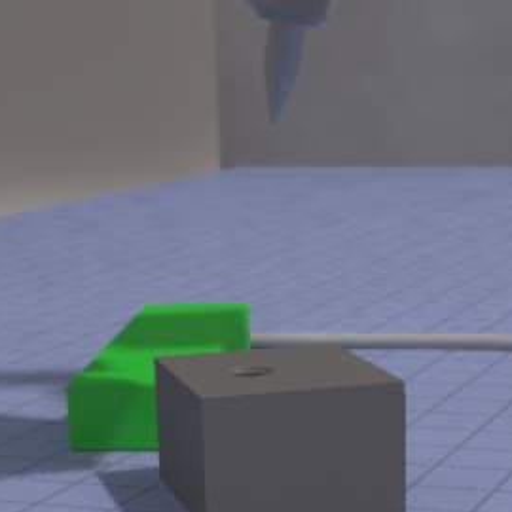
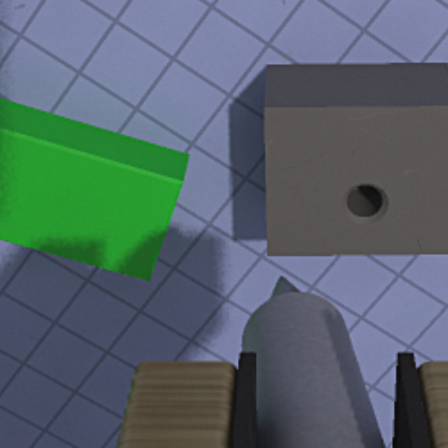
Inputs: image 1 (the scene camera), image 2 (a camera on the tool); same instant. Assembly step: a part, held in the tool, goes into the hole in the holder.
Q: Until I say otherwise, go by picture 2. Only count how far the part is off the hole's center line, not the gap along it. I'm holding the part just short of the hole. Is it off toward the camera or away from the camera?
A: It's off toward the camera.
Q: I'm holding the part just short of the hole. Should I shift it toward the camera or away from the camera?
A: I should shift it away from the camera.
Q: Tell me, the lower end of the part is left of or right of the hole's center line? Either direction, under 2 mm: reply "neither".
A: left
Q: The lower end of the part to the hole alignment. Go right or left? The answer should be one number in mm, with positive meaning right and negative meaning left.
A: 14.2
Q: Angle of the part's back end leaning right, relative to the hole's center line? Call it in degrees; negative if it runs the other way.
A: 7
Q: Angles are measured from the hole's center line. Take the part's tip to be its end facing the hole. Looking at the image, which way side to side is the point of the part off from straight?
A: Left
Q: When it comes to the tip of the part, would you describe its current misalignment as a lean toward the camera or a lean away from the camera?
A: Away
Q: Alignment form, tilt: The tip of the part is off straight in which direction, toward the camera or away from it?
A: The tip is off straight by 8° away from the camera.
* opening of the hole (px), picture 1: [246, 371]
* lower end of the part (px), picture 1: [273, 123]
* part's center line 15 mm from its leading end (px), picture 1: [287, 23]
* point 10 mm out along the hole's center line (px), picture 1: [244, 305]
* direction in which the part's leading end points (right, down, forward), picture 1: [-0.14, 0.92, 0.36]
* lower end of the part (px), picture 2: [281, 278]
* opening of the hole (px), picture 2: [365, 204]
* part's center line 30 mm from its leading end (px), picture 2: [307, 400]
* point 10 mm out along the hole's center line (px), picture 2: [369, 234]
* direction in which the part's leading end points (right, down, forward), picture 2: [-0.12, -0.18, 0.98]
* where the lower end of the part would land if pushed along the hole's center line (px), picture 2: [284, 160]
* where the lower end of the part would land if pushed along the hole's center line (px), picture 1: [279, 351]
